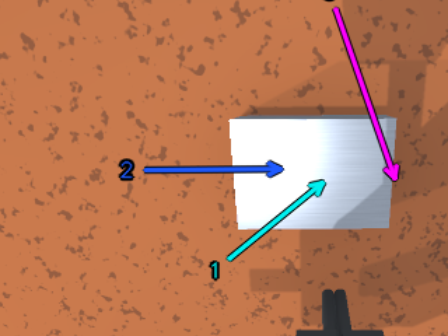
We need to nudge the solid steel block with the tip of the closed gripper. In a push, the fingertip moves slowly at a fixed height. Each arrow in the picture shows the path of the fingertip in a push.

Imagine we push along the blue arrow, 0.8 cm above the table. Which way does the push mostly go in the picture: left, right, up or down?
right

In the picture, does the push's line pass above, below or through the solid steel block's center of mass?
Through it

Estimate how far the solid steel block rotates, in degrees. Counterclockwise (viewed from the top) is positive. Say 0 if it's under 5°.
0
